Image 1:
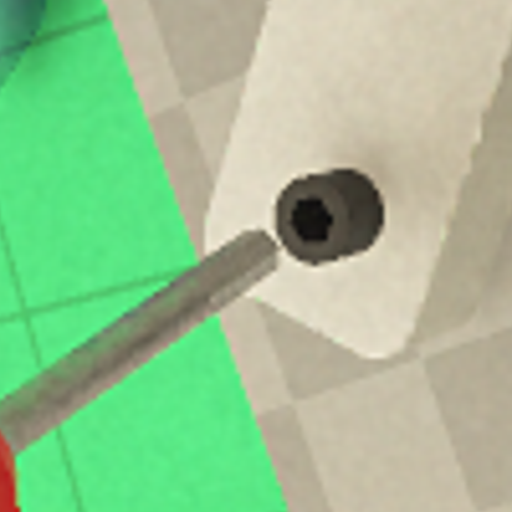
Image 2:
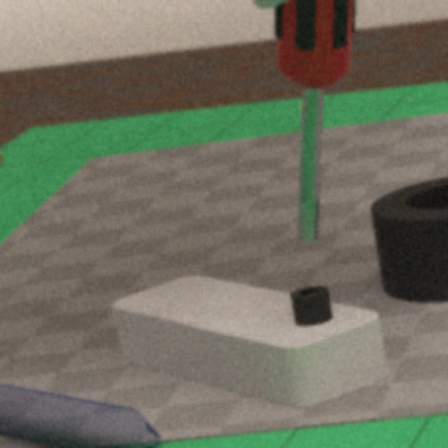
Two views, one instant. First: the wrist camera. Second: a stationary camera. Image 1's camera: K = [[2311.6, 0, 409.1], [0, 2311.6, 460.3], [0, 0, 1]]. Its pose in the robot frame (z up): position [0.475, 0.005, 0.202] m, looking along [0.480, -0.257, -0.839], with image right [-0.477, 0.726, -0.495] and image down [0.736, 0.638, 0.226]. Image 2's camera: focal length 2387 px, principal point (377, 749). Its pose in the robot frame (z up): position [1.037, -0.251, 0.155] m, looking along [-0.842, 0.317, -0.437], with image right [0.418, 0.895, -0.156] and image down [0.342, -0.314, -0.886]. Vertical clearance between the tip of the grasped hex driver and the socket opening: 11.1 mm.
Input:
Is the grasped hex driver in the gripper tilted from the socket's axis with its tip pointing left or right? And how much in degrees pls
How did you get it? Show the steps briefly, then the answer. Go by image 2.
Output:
Tip at (308, 238)
30 mm back along its center line: (312, 108)
If it were straight, that would be at (283, 96)
The difference has a component of 25.8 px right
At about 4.86 px/mm, that's 25.8 / 4.86 = 5.3 mm
Its tail end leans asin(5.3 / 30) = 10° that way, so its tip points left
=> left, 10°

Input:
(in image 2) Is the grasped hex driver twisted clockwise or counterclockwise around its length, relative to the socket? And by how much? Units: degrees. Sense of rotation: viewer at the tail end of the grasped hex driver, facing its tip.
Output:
Hard to tell from this view: somewhere between 6° clockwise and 24° counterclockwise. I'd look again from closer, or from another side.

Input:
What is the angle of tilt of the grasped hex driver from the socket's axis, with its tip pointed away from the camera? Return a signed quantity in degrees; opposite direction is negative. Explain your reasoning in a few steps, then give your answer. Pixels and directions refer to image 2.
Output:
If it were straight, the grasped hex driver would be seen about 76° from end-on
It's seen about 60° from end-on
Its tail end leans 76 - 60 = 16° closer to the camera, so its tip points farther from the camera
=> 16

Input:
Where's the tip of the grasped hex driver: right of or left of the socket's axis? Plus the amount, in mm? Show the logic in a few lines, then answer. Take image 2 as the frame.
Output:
Tip at (308, 238), socket at (309, 291)
Gap along the axis ≈ 11.1 mm
Pushed straight in, it lands at (316, 288)
Its miss has a component of 8.0 px right
Scale that way ≈ 4.66 px/mm
Offset = 8.0 / 4.66 = 1.7 mm
=> right, 1.7 mm
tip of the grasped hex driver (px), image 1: (264, 247)
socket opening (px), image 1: (311, 220)
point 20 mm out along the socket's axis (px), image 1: (187, 253)
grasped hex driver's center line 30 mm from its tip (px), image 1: (33, 410)
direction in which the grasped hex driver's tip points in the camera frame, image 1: [0.58, -0.50, 0.65]
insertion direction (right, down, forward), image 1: [0.49, -0.23, 0.84]
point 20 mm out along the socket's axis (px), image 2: (293, 199)
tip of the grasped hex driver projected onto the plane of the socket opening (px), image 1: (329, 229)

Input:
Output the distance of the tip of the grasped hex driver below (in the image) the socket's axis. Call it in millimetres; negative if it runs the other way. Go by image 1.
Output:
1.2

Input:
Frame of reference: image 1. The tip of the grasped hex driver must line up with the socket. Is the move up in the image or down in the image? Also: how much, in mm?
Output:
up, 1.2 mm
